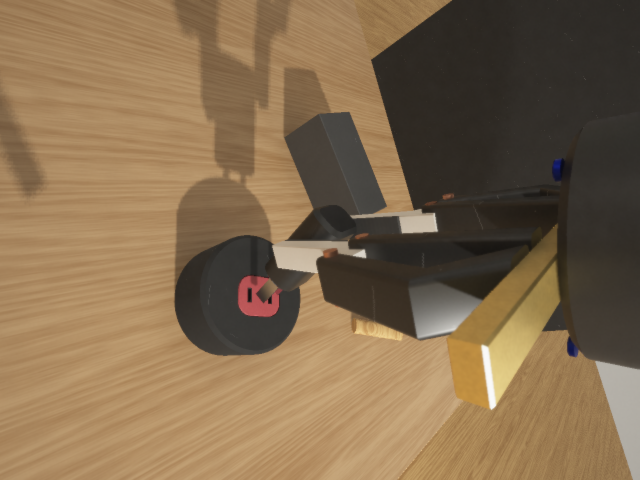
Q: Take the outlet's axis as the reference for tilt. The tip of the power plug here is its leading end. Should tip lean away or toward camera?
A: away
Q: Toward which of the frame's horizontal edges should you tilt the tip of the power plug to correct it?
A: Toward the top edge
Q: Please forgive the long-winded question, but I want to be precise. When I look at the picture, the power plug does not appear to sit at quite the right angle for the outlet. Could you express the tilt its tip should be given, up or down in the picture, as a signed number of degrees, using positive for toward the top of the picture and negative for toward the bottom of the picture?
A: +26°
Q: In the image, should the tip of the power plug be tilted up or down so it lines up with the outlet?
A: up
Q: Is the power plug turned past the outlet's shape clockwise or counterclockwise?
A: counterclockwise
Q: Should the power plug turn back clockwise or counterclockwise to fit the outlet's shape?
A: clockwise
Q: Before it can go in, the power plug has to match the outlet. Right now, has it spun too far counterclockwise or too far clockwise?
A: counterclockwise
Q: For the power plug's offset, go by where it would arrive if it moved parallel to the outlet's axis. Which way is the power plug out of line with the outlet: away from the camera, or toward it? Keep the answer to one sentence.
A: It is out of line away from the camera.
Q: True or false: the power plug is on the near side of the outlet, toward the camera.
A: False
